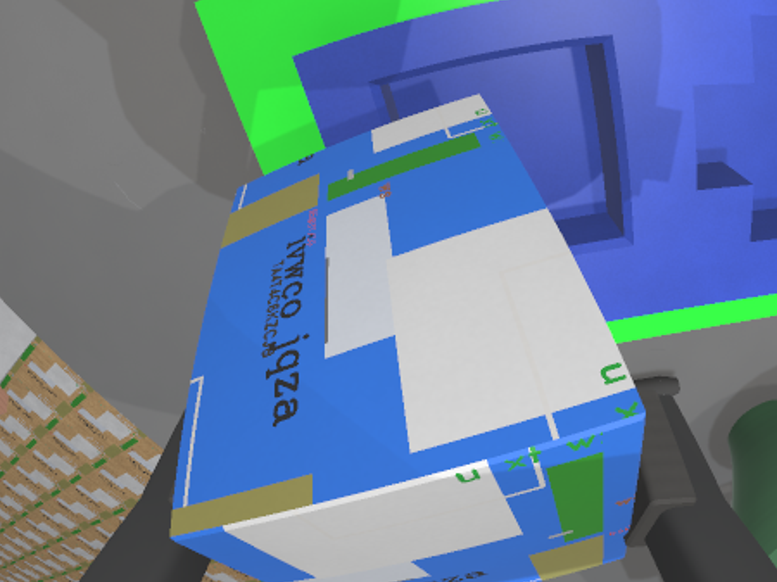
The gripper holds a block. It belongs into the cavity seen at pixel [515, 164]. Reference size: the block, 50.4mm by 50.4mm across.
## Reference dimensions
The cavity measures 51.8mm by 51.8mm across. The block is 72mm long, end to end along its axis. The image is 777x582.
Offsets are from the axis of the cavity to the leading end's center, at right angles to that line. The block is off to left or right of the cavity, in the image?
Left
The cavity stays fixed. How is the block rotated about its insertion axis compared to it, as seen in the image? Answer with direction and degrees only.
counterclockwise 4 degrees
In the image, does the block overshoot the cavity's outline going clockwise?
No.
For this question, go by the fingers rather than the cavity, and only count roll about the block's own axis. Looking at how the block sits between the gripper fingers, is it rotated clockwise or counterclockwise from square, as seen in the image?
Counterclockwise
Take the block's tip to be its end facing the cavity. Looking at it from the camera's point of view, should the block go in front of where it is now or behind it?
front
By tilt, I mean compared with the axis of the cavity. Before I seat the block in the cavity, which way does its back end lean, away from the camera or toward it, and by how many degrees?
Away from the camera, by 12 degrees.
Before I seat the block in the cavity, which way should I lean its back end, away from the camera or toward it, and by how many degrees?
Toward the camera, by 12 degrees.
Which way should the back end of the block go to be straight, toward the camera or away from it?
Toward the camera, by 12°.
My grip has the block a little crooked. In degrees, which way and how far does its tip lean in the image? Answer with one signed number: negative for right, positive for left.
7°
